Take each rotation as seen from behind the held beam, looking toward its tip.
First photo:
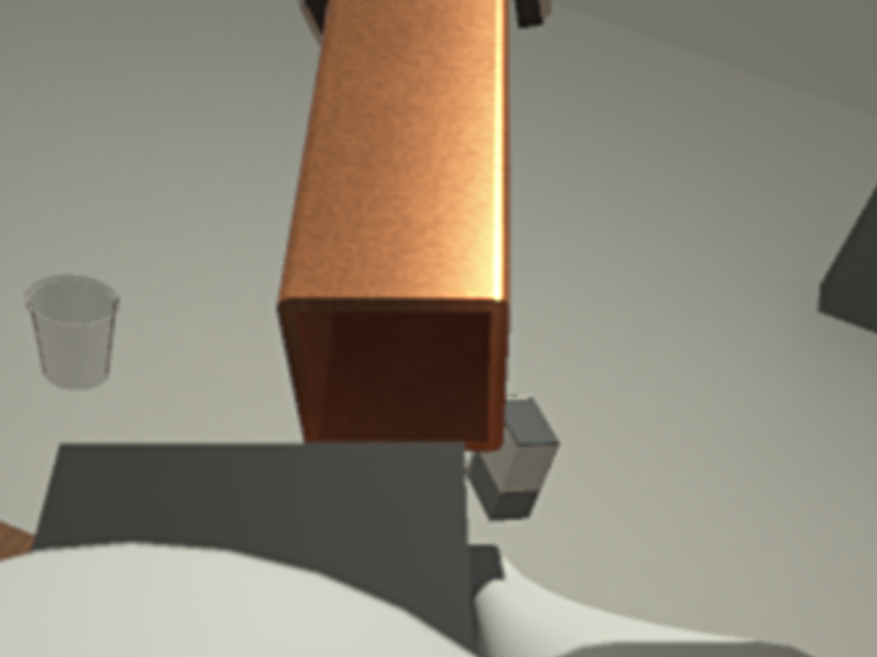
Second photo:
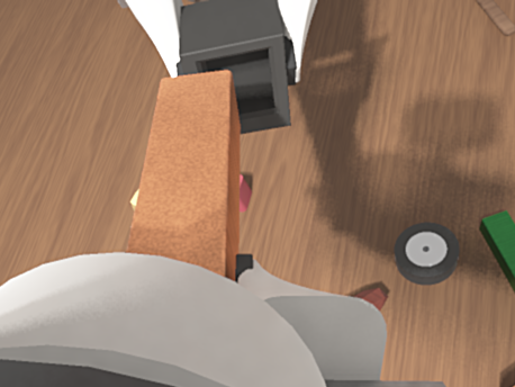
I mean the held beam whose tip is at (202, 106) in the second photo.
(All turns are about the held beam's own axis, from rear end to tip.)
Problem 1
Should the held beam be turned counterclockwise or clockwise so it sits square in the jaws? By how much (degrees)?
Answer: clockwise, 8°
